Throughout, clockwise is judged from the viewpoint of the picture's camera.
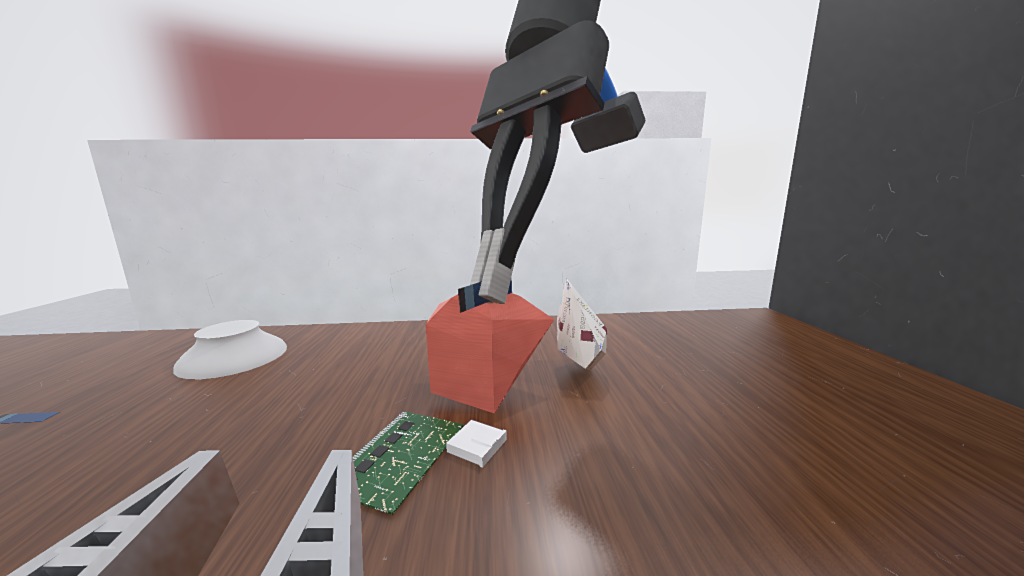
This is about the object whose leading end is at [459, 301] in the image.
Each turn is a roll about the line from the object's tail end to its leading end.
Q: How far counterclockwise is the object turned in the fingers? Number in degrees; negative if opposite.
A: -8.7
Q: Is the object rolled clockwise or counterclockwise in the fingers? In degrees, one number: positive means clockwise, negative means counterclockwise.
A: 8.7
